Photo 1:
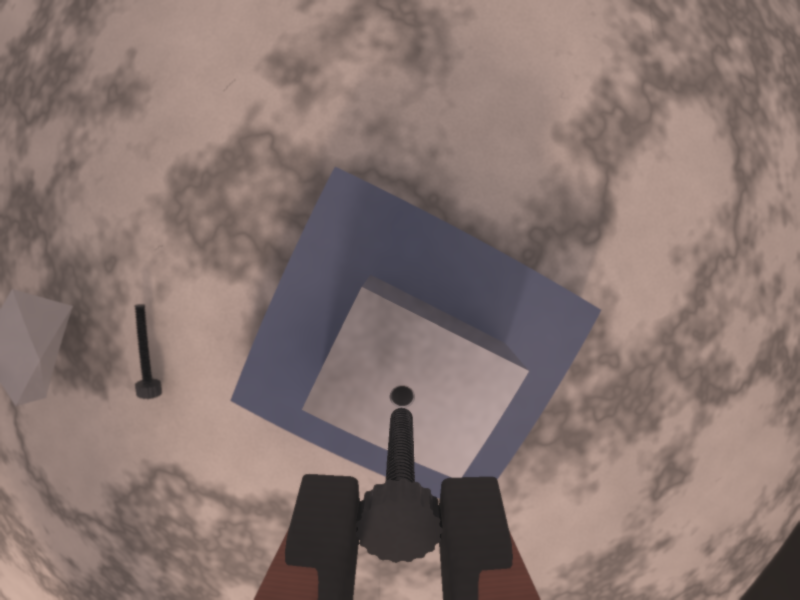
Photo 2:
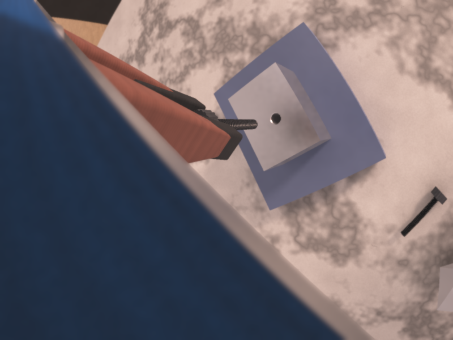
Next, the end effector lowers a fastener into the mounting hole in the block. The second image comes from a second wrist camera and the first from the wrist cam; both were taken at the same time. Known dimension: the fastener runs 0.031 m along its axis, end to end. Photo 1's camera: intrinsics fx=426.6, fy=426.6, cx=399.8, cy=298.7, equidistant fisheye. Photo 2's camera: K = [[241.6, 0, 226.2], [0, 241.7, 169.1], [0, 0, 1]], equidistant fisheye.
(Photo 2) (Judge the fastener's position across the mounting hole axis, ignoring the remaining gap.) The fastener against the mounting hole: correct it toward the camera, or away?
toward the camera
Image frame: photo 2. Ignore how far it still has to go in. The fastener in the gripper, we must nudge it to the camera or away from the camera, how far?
To the camera, 1.5 mm.
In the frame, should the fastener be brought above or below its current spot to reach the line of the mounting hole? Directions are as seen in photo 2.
Above
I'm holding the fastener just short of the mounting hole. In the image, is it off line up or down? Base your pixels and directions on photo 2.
down
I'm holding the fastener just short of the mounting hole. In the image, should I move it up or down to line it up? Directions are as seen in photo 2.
up
